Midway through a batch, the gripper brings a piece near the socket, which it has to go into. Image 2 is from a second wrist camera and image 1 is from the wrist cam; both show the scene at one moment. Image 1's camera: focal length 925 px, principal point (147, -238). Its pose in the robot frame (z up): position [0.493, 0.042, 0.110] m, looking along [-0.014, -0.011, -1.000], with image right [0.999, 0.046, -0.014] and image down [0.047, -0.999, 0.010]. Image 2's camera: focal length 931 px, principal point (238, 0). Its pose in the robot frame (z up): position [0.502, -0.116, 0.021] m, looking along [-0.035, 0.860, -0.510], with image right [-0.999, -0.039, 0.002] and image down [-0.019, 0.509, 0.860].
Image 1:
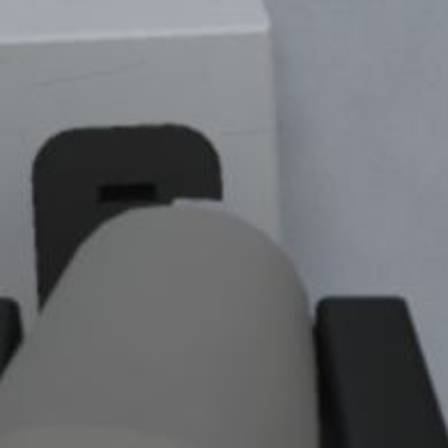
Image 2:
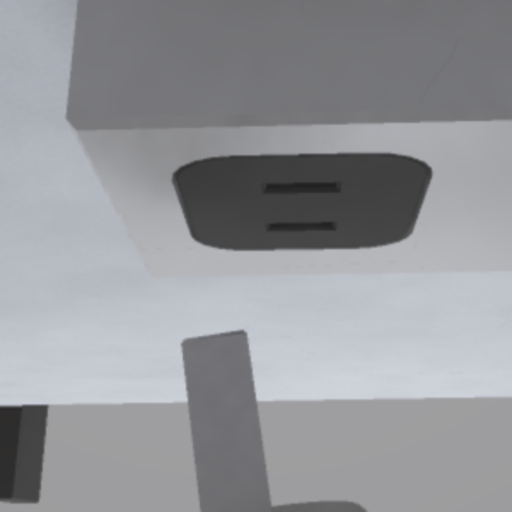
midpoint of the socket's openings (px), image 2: (301, 208)
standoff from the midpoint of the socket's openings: 12.0 mm
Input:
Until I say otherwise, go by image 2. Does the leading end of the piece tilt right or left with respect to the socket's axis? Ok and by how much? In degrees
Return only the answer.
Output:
8 degrees left
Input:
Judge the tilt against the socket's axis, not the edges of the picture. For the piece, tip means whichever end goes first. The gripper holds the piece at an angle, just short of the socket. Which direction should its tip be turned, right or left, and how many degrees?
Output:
Right, 8 degrees
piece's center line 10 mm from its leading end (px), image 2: (229, 445)
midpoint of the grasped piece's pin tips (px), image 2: (215, 337)
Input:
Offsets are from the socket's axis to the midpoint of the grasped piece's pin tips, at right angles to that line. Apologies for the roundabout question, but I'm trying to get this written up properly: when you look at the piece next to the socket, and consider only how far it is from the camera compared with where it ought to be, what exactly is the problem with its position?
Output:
It's too far from the camera
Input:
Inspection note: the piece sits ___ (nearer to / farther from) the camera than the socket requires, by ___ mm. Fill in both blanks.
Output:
Farther from, 4.1 mm
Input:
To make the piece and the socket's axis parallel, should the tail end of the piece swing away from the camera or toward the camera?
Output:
toward
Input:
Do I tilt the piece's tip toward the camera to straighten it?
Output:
No.
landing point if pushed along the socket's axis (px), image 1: (197, 211)
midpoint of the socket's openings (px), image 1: (129, 243)
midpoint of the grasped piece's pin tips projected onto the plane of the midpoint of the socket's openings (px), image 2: (217, 221)
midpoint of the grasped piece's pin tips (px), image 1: (202, 262)
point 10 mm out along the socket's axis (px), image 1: (127, 287)
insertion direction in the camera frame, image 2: [0.00, -0.86, 0.51]
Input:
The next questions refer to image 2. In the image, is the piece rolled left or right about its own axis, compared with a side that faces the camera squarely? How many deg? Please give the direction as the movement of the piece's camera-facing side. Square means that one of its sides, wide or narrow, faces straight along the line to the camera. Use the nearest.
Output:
1 degree left
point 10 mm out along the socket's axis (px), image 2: (304, 307)
